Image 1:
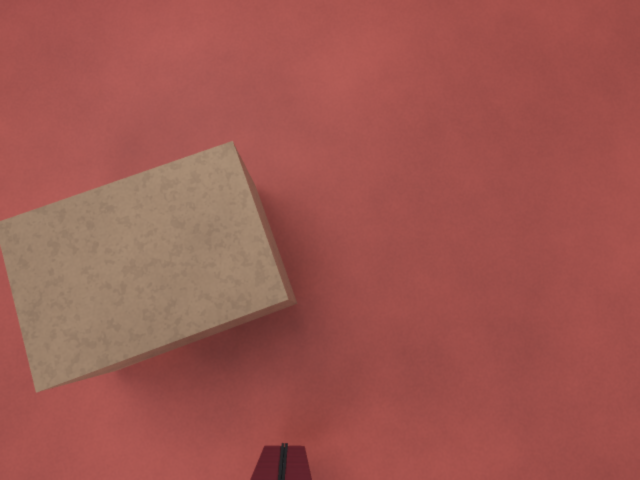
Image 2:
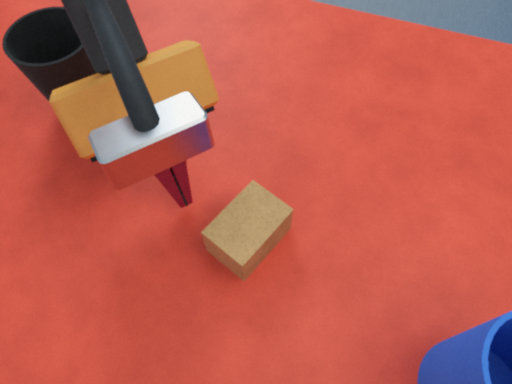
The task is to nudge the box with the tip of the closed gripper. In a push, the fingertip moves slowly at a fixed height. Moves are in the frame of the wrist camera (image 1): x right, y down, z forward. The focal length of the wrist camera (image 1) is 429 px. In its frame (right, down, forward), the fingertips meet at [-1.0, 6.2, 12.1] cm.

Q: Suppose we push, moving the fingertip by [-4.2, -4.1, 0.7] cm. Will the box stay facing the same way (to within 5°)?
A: No.

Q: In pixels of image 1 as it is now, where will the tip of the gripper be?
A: [146, 309]
